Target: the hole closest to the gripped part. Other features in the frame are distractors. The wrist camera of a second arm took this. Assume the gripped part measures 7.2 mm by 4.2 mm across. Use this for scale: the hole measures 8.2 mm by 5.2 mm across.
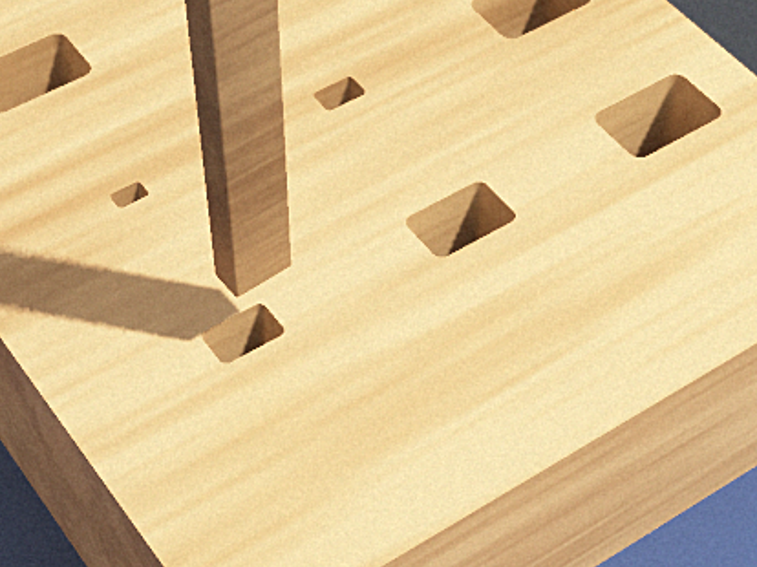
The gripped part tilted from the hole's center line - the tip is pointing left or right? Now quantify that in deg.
1 deg right
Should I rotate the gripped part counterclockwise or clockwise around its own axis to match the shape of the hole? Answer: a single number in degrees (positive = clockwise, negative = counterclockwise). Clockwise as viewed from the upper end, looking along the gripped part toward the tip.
+2
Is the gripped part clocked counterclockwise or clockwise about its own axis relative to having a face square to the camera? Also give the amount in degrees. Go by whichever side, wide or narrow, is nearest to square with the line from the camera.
32 deg counterclockwise
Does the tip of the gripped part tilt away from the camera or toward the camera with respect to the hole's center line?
away
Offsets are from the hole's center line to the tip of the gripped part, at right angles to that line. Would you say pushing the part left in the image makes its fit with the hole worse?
No
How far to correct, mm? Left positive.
1.4 mm
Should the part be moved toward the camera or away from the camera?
toward the camera
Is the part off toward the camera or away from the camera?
away from the camera
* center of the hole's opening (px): (242, 333)
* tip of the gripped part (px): (253, 268)
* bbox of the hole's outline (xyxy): [198, 301, 287, 365]
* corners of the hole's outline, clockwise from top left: (198, 334), (261, 301), (287, 332), (223, 365)
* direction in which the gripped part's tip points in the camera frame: [0.03, 0.57, 0.82]
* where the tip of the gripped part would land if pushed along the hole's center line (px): (255, 327)
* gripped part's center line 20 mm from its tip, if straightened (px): (248, 133)
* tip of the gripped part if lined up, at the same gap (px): (240, 274)
